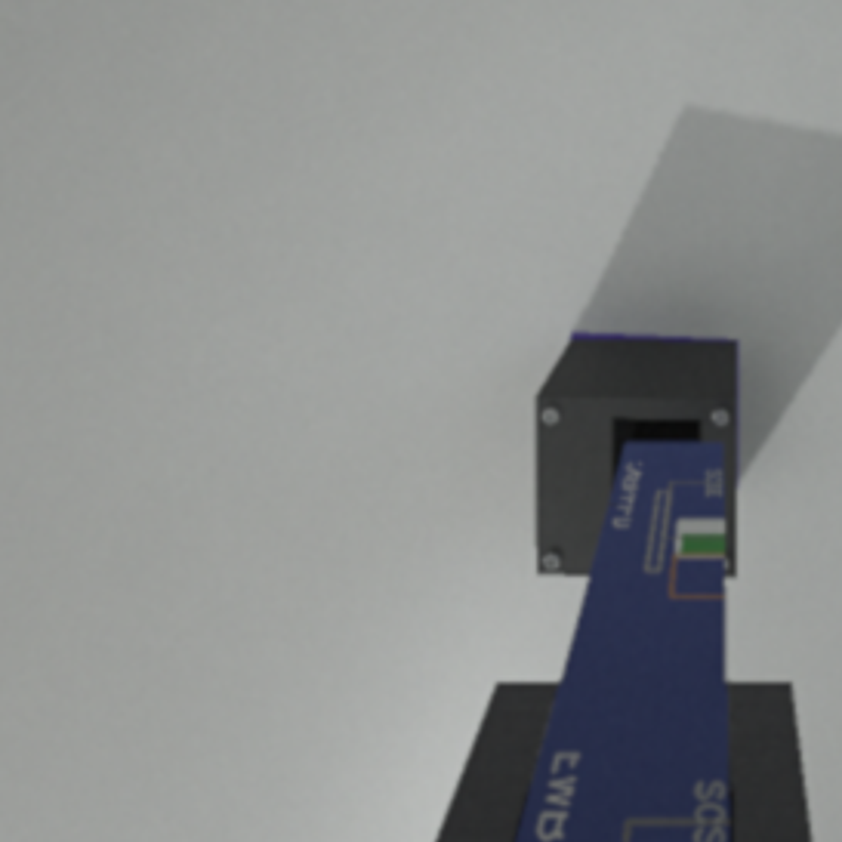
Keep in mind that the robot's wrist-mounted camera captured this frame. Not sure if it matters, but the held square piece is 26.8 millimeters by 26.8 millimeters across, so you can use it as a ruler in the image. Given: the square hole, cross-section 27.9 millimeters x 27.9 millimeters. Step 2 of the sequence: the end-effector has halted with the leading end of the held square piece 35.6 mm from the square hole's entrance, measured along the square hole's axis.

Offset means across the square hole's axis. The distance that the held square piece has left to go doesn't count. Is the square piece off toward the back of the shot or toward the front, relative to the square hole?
Toward the front
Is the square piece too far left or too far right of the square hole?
right
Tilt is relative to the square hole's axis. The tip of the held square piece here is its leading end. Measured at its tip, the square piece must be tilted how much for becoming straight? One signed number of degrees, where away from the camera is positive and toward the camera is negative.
-2°
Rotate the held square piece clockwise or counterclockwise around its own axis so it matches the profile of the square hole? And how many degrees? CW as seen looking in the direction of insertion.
0°
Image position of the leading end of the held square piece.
[674, 491]
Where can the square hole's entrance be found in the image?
[656, 462]
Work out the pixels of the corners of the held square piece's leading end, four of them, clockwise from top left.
[625, 442], [723, 442], [723, 539], [625, 539]
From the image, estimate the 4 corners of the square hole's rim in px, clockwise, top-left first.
[613, 420], [700, 420], [700, 505], [614, 504]
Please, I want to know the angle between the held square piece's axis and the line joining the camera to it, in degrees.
28
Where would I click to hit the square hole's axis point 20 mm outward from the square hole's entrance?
[650, 498]
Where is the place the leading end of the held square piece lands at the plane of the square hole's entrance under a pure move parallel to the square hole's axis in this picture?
[683, 429]
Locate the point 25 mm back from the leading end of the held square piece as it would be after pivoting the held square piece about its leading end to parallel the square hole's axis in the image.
[666, 549]
